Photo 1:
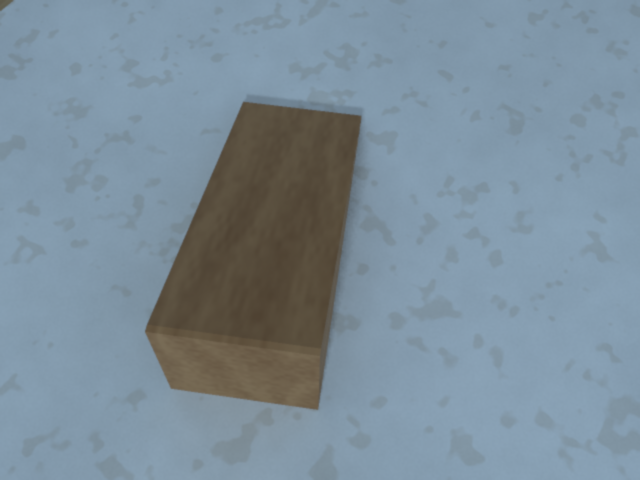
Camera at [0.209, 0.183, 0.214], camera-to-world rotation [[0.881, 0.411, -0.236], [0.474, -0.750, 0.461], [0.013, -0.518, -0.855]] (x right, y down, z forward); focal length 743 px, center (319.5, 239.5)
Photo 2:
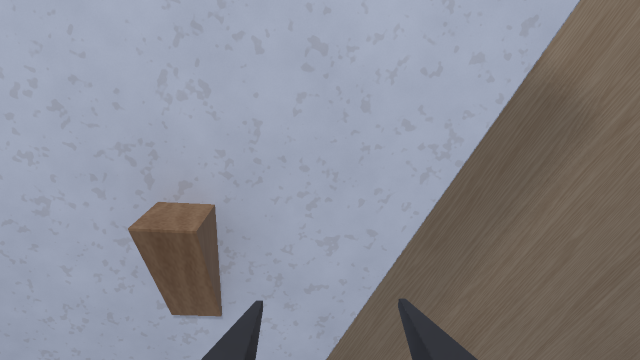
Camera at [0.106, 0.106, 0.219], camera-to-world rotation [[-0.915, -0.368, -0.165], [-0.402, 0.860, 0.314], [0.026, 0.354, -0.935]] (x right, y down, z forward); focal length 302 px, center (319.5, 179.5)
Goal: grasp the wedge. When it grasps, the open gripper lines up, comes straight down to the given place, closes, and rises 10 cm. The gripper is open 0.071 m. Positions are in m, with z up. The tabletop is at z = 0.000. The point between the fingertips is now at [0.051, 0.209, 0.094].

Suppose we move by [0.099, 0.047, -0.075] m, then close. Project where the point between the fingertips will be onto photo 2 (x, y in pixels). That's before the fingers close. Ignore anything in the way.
[178, 236]

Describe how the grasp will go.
It's held firmly, and lifts cleanly.

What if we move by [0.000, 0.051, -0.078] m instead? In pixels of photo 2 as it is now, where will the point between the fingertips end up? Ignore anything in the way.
[299, 278]

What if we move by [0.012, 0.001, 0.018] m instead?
[309, 325]
